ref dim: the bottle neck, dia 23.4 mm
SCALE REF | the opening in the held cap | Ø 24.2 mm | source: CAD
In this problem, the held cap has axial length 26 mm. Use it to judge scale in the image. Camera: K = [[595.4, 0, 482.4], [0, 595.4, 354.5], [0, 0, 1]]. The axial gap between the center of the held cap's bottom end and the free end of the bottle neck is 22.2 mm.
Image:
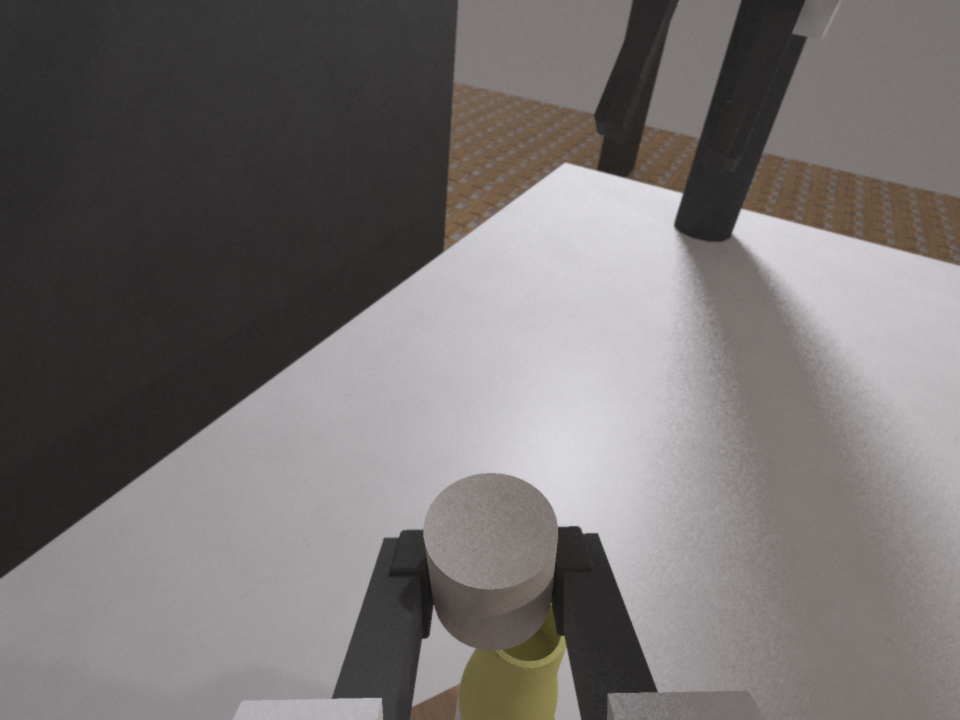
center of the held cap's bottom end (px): (492, 590)
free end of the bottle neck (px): (525, 624)
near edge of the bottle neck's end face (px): (518, 666)
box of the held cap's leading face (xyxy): [433, 539, 551, 650]
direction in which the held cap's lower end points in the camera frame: [0.02, 0.77, 0.64]
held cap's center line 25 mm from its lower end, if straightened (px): (503, 526)
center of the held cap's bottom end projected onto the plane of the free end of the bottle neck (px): (483, 637)

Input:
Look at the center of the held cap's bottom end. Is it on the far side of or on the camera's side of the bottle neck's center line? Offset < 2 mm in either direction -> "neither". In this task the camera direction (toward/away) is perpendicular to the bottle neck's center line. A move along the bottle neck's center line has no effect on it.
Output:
camera's side

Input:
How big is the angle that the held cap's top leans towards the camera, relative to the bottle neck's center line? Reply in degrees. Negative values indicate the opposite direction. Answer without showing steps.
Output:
4

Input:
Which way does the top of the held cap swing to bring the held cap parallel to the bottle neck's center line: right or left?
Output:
right
